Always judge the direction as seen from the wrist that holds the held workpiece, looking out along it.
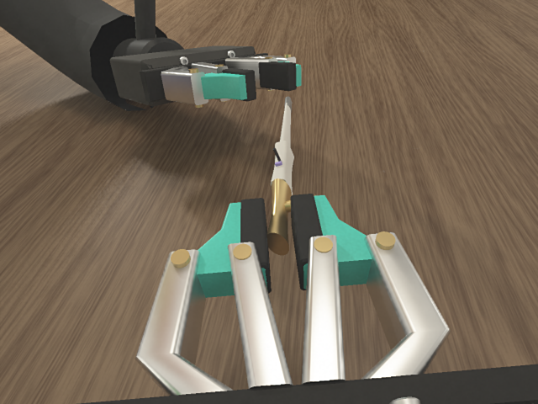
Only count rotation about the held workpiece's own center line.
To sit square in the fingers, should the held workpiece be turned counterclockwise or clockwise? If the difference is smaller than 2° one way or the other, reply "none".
Clockwise
